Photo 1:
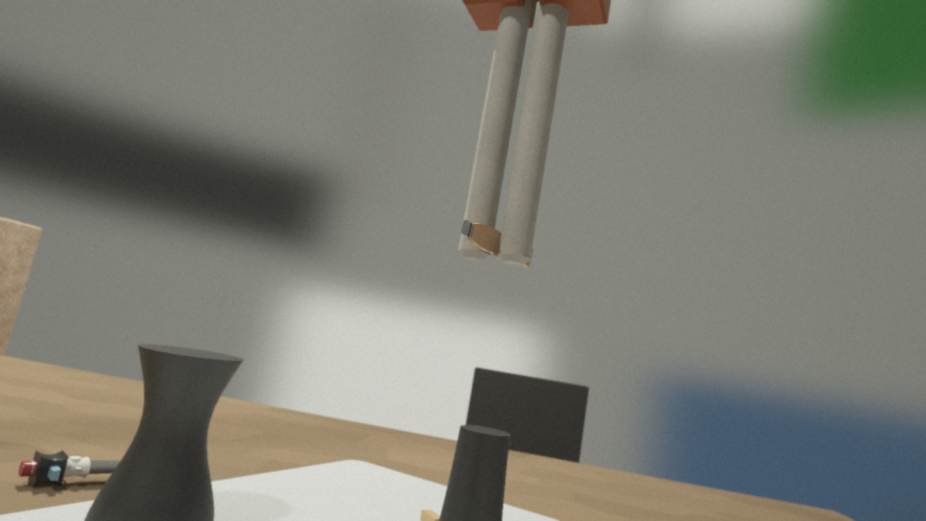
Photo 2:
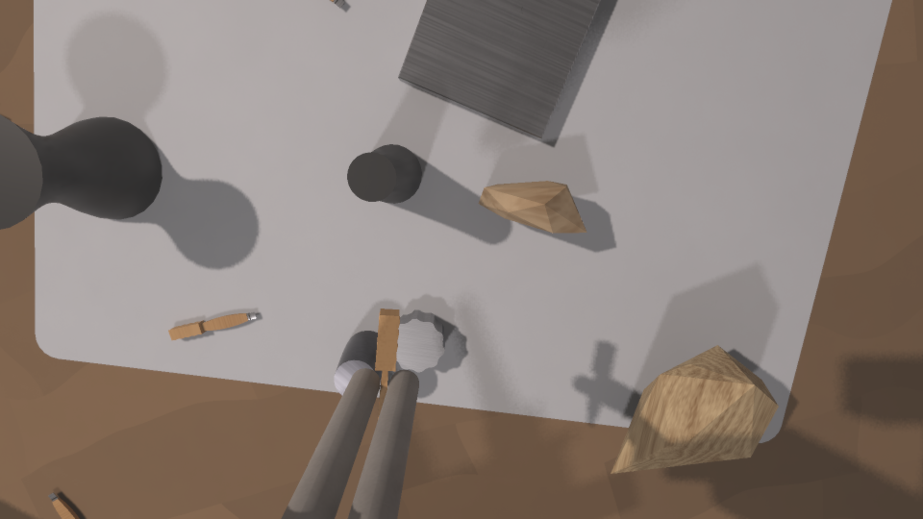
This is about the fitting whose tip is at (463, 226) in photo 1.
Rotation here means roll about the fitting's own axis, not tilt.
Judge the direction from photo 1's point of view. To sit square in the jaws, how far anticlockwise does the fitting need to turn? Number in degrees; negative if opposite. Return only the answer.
6
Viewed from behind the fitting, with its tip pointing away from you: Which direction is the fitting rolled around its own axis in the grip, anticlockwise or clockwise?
Anticlockwise
